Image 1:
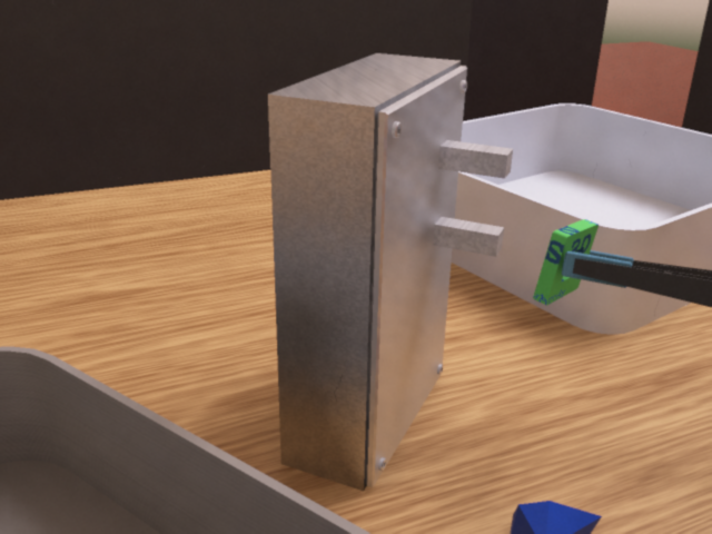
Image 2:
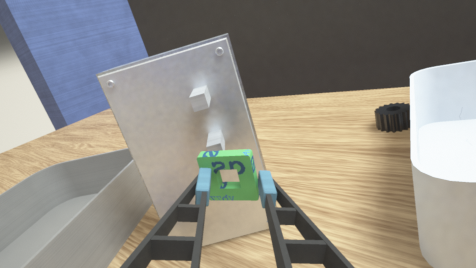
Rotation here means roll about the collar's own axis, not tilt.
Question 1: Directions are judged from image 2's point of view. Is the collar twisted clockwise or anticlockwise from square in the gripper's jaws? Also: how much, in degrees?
anticlockwise, 16°

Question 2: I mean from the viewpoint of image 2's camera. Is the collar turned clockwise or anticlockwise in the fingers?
anticlockwise

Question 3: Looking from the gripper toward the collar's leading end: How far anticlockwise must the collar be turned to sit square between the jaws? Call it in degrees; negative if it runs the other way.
-16

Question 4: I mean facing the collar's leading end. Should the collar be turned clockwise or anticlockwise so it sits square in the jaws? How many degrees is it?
anticlockwise, 16°
